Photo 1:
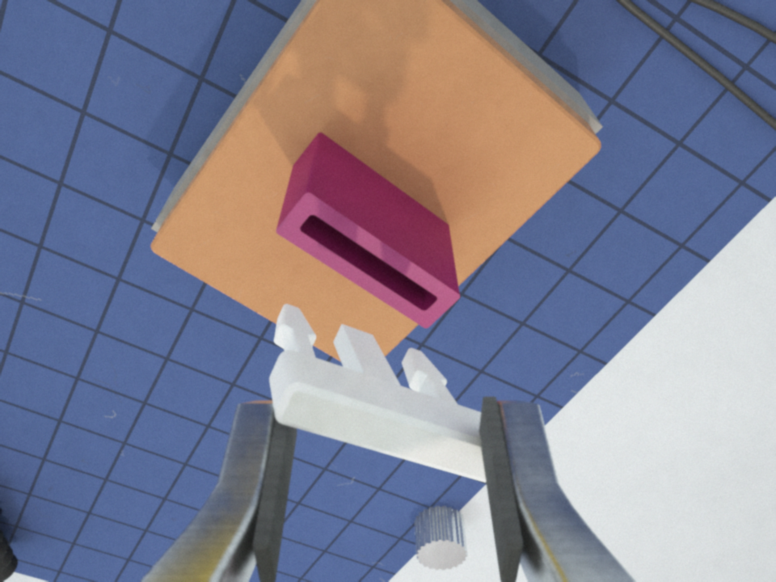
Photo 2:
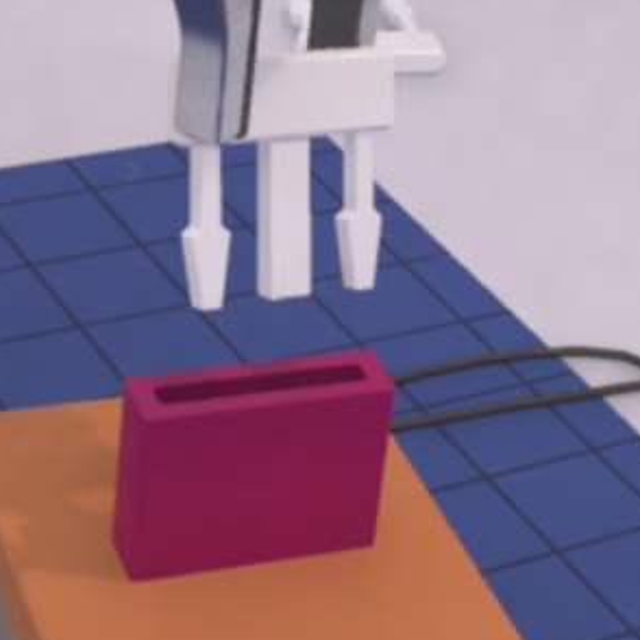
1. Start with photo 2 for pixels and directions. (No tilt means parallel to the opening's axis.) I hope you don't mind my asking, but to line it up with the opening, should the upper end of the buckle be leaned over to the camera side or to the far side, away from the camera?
Camera side
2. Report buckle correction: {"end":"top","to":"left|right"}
{"end":"top","to":"right"}
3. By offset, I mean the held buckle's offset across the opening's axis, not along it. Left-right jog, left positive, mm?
2.2 mm
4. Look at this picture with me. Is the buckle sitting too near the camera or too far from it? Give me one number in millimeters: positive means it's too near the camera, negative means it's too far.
+5.5 mm
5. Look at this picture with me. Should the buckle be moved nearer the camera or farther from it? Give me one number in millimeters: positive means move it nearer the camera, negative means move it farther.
-5.5 mm
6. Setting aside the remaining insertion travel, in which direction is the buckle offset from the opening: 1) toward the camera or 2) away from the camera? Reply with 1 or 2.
1
